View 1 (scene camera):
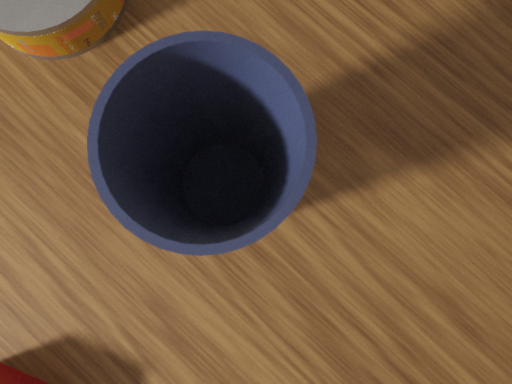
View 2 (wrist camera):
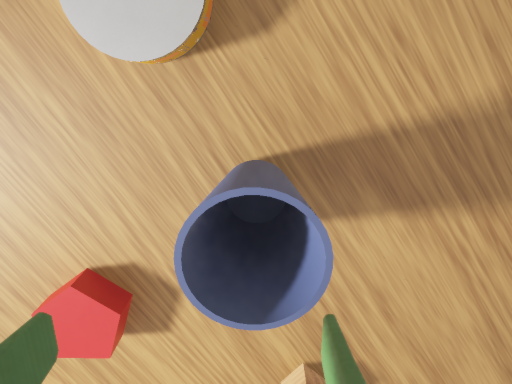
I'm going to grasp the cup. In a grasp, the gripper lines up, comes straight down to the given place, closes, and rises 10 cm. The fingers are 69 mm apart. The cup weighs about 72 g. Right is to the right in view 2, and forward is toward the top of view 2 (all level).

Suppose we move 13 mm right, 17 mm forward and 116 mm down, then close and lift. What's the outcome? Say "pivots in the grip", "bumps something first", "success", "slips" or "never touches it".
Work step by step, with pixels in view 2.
Open fingertips: (188, 167) and (312, 167)
Their height above the table: 65 mm
Way in: clear.
The fingers overlap it by 44 mm from their tips.
They meet a corner or a slope.
That's too steep for friction to hold.
Answer: slips

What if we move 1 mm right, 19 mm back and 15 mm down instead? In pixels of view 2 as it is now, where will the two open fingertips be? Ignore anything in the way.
(96, 350) and (315, 352)

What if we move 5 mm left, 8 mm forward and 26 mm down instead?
(79, 258) and (293, 259)

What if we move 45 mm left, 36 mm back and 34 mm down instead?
(2, 351) and (182, 352)

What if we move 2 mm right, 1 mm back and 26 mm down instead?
(105, 283) and (314, 284)

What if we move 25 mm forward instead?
(38, 247) and (327, 248)

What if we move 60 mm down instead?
(134, 236) and (298, 237)
